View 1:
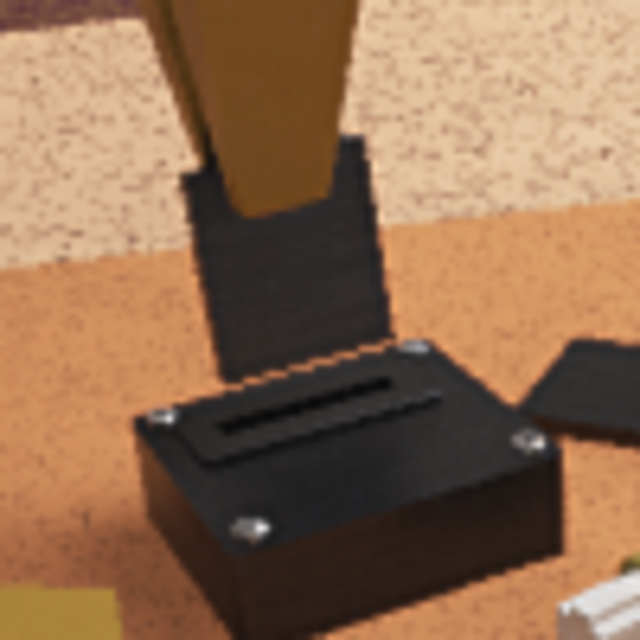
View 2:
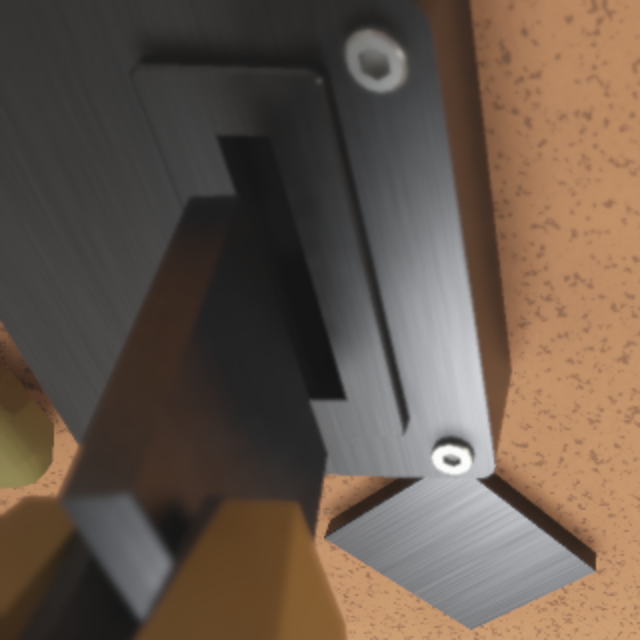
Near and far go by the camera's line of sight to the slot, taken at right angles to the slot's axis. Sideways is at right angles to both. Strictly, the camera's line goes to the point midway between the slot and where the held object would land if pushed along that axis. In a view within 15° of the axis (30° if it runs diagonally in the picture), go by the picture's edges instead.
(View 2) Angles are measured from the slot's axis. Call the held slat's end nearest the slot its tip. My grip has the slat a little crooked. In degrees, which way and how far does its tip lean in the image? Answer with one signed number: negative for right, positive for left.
7°
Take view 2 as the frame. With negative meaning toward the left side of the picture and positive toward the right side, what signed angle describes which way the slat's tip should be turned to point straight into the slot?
+7°
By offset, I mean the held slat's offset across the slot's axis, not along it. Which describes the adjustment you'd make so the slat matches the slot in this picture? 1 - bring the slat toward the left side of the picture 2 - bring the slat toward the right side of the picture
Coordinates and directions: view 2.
1
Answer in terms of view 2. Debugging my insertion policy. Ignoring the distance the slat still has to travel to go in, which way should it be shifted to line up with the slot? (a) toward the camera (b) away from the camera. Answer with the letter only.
a
